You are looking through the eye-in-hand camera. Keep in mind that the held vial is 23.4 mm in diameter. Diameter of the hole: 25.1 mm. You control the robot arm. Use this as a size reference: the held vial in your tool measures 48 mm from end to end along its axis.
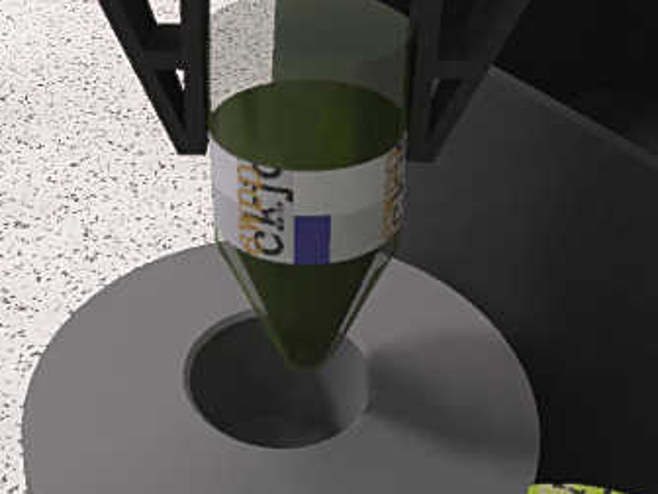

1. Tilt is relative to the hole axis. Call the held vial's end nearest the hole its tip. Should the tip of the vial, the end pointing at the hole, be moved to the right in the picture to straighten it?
No
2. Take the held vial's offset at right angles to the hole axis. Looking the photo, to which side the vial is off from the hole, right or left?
Right
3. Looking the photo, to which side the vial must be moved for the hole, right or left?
Left
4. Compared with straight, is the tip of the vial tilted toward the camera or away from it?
The tip is tilted 2° toward the camera.
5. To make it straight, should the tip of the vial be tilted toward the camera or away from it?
The tip should be tilted 2° away from the camera.
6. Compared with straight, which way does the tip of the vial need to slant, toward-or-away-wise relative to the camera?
Away from the camera
